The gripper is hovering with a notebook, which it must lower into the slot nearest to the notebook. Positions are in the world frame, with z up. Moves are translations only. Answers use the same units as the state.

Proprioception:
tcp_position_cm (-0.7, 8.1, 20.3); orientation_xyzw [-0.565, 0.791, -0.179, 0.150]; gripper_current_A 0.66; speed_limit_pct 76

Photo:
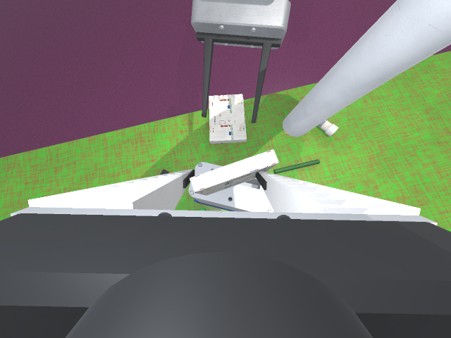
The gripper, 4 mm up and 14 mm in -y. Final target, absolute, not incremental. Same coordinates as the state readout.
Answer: (-0.7, 6.7, 20.7)
